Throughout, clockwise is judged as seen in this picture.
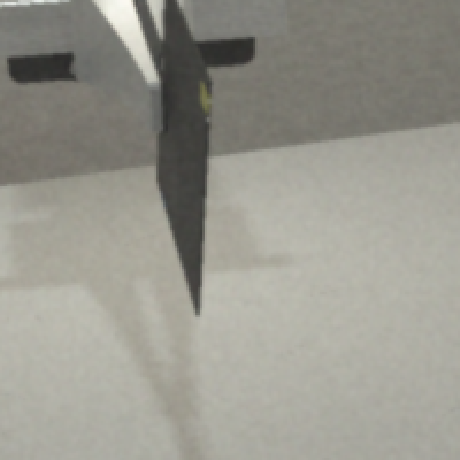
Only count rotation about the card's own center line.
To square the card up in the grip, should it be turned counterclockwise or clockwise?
Counterclockwise
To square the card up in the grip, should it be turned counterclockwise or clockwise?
Counterclockwise
